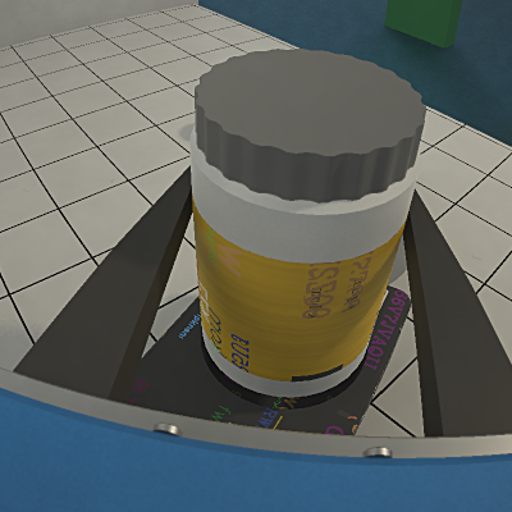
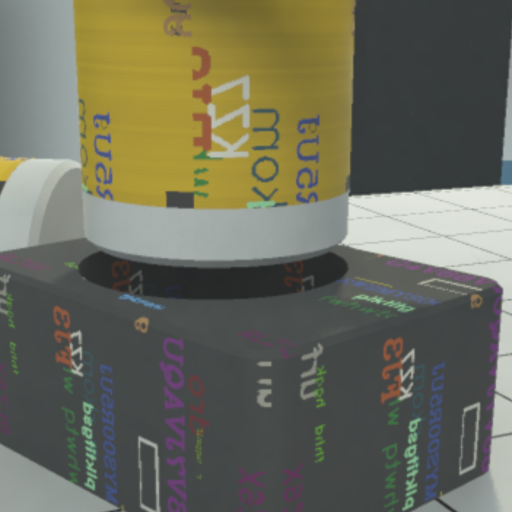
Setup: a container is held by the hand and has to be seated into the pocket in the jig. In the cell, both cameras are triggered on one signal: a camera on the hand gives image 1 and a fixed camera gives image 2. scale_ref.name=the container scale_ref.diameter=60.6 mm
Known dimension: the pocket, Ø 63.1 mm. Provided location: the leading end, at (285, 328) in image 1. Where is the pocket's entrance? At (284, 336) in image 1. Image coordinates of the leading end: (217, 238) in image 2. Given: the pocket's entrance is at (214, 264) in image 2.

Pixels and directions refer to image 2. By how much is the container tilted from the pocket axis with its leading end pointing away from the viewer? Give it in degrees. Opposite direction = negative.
0
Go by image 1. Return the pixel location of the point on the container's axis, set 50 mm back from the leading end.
(297, 229)
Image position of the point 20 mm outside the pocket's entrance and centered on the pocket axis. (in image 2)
(213, 178)
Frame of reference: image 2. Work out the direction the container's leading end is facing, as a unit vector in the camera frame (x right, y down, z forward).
[-0.02, 0.95, 0.31]
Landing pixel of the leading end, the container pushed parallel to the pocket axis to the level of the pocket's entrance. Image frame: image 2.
(217, 264)
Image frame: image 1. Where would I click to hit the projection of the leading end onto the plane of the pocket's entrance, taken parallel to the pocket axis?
(284, 337)
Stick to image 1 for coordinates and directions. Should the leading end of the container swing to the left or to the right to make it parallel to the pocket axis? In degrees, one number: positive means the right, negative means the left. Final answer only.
0
